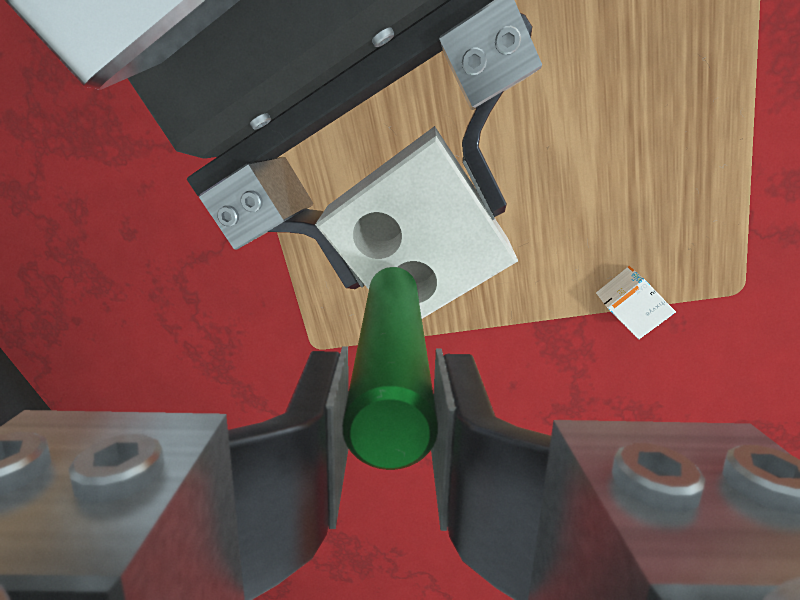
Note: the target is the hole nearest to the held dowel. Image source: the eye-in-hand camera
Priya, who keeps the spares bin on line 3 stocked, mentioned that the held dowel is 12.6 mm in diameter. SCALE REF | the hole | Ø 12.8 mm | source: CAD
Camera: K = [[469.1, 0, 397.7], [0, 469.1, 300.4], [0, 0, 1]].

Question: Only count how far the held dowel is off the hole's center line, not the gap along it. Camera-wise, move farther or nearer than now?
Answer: Nearer
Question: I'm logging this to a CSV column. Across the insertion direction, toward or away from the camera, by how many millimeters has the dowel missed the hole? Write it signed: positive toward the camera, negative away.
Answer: -0.6
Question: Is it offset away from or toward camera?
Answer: Away
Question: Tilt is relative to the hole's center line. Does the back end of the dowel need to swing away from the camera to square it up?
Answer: Yes
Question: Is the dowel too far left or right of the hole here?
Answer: left
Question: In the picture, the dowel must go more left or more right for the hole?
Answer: More right
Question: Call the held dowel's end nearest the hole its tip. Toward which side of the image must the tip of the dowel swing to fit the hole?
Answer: Right
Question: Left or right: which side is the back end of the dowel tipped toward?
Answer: Right
